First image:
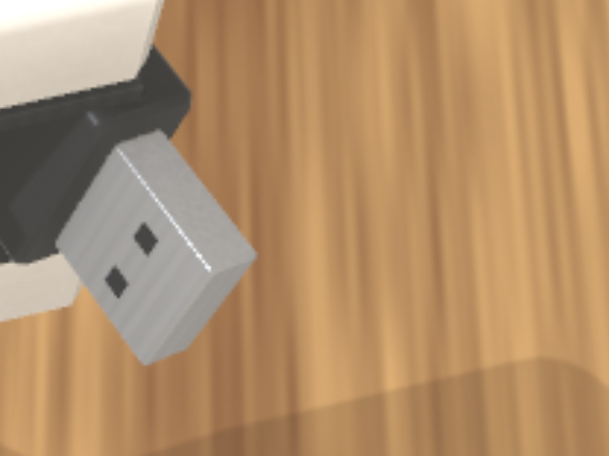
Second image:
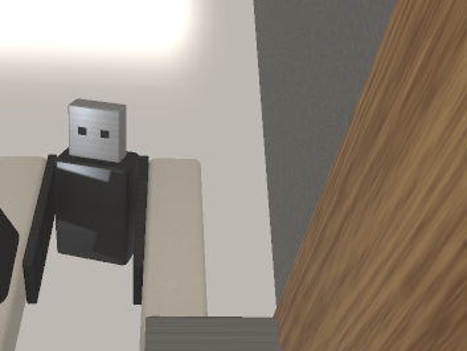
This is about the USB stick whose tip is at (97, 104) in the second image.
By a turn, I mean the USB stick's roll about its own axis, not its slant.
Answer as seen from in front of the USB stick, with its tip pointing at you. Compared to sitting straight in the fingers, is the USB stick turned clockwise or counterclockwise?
clockwise
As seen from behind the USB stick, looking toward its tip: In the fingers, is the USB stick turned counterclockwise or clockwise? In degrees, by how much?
counterclockwise, 18°
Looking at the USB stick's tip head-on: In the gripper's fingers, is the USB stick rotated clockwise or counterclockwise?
clockwise
